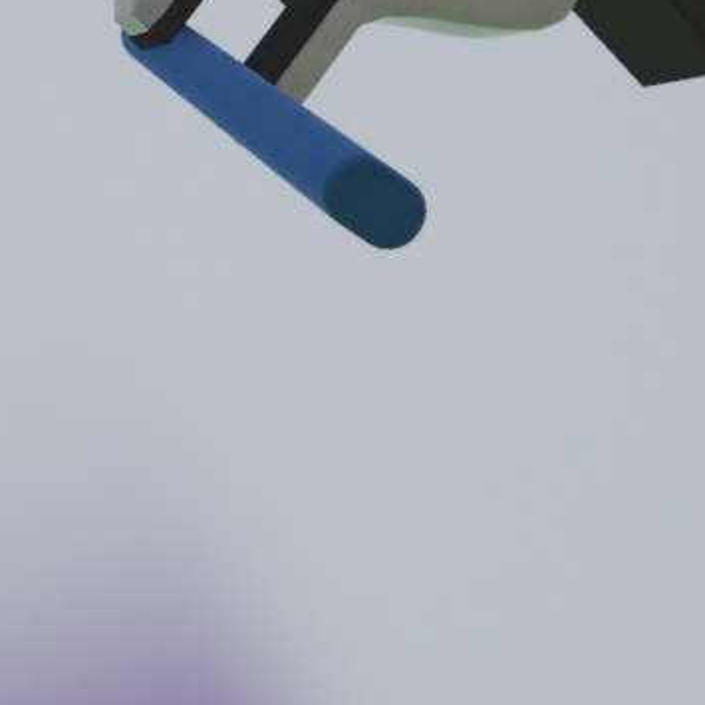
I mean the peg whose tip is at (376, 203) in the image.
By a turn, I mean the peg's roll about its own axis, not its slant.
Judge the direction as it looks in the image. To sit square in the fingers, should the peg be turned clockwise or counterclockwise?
Clockwise

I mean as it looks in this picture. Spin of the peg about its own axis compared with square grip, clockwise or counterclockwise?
Counterclockwise

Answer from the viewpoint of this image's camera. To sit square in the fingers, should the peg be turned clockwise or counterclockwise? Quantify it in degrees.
Clockwise, 11°
